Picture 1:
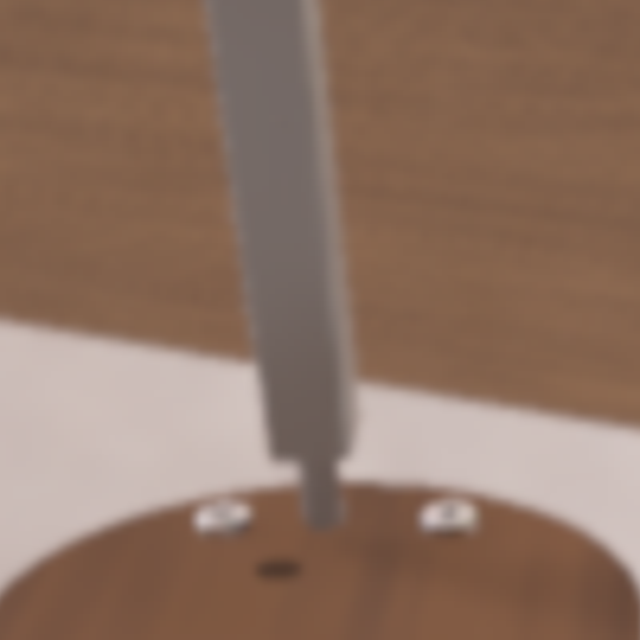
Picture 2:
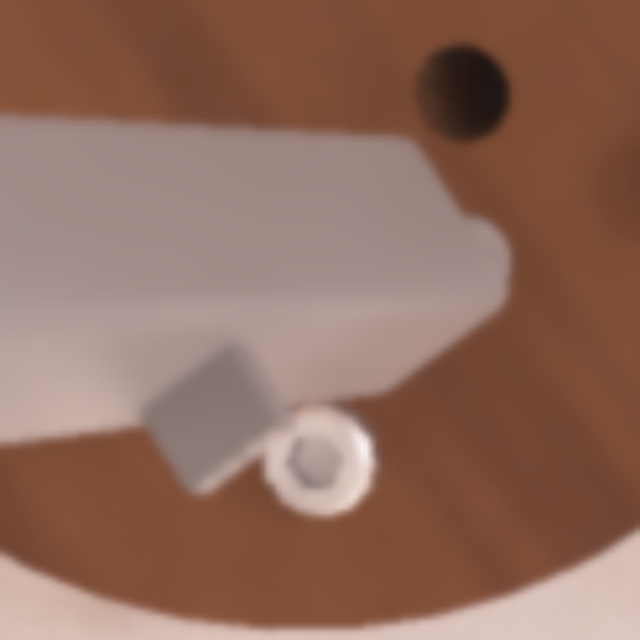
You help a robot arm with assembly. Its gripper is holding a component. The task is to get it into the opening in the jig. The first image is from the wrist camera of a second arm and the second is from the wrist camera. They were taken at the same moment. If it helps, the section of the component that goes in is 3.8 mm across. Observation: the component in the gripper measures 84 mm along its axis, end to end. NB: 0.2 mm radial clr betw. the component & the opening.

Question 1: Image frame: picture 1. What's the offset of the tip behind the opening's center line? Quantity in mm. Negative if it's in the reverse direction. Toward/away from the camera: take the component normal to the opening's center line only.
5.2
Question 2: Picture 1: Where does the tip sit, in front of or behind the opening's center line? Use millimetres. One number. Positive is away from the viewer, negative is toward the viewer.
5.2
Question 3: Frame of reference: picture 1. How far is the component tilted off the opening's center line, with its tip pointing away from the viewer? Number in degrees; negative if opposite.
8
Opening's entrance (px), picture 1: (278, 569)
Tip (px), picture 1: (324, 519)
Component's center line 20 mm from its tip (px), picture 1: (299, 311)
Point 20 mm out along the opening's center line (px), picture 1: (259, 346)
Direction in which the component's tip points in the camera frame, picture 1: [0.10, 0.75, 0.66]
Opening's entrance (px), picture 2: (462, 93)
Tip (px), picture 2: (468, 262)
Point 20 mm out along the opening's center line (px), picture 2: (279, 145)
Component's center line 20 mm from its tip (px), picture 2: (246, 271)
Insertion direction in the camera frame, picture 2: [0.11, -0.12, 0.99]
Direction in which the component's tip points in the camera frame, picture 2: [0.18, 0.01, 0.98]
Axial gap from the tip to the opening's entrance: 2.1 mm
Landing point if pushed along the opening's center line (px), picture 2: (484, 255)
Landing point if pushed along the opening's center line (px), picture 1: (326, 540)
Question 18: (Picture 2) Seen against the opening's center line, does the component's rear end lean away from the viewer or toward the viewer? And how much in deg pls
1° away
